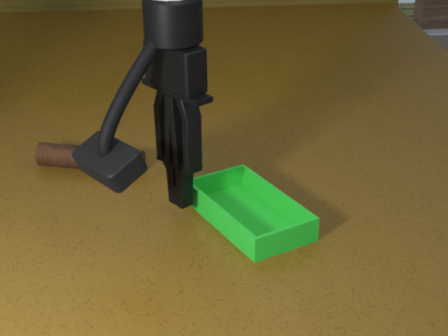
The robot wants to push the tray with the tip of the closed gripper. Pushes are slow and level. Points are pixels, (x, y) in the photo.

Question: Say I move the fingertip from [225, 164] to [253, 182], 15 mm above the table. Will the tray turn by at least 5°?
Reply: Yes.
